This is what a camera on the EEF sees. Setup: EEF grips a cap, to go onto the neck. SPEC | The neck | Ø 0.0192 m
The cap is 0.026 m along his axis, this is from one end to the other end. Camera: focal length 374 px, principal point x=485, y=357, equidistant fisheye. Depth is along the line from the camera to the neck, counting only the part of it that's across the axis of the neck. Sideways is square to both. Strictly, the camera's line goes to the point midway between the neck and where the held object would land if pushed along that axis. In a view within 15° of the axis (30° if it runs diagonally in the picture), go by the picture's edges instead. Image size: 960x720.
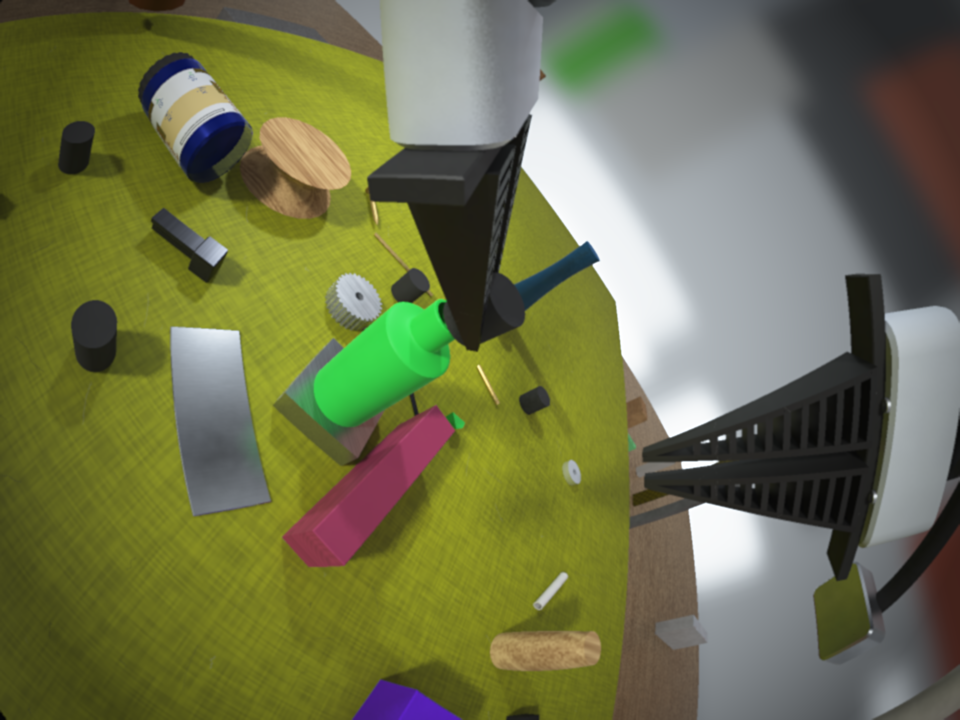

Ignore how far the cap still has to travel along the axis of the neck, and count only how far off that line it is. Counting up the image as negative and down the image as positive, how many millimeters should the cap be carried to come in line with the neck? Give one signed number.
-5 mm
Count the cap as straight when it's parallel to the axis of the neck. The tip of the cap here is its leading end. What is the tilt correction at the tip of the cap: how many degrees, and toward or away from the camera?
7° toward the camera
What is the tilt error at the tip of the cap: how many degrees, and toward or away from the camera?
7° away from the camera
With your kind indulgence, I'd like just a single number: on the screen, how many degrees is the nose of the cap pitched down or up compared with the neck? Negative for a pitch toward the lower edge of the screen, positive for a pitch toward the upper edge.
+5°
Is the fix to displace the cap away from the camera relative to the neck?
No
